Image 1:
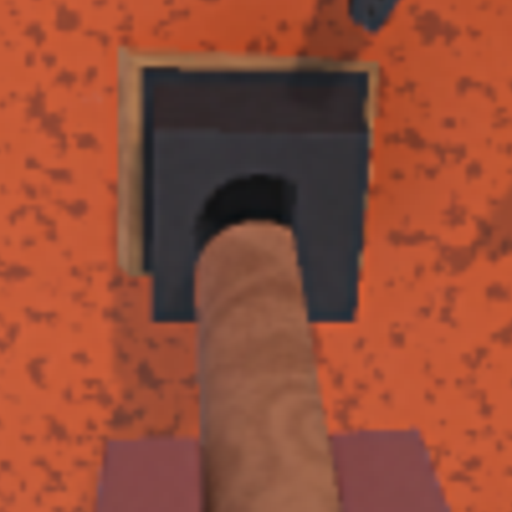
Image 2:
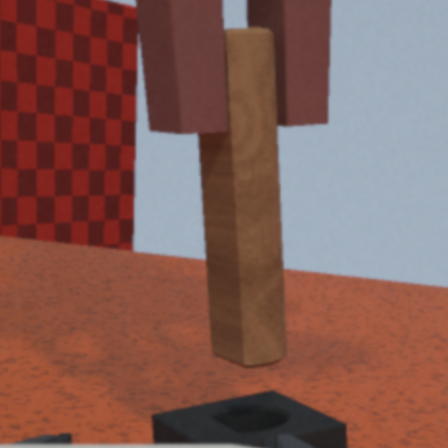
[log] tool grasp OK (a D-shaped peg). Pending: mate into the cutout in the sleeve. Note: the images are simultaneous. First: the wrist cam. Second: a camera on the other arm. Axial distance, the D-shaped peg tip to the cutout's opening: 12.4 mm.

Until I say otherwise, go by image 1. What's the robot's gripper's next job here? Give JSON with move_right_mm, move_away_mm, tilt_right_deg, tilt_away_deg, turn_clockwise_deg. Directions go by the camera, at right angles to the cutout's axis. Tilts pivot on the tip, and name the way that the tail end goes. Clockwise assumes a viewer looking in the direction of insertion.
{"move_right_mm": 1.1, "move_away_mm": 0.2, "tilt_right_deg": 0, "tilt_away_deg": 0, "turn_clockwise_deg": 3}
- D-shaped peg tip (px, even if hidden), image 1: [256, 273]
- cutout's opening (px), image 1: [259, 232]
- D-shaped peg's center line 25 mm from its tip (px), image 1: [268, 375]
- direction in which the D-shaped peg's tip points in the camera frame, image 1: [0.00, -0.42, 0.91]
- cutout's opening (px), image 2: [246, 418]
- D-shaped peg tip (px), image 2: [247, 359]
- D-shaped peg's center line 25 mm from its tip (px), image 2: [240, 236]
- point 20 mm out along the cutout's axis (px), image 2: [240, 323]
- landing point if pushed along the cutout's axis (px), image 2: [250, 417]
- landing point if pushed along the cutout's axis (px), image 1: [251, 232]

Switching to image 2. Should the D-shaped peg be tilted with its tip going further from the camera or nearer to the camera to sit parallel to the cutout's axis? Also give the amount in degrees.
0 deg
